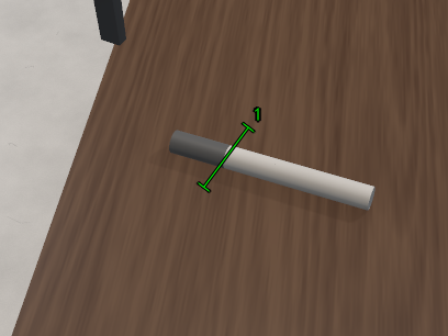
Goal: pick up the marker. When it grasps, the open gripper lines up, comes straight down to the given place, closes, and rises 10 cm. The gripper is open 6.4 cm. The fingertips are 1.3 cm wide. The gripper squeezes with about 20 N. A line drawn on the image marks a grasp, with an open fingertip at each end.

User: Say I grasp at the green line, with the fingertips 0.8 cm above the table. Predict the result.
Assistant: It's held firmly, and lifts cleanly.
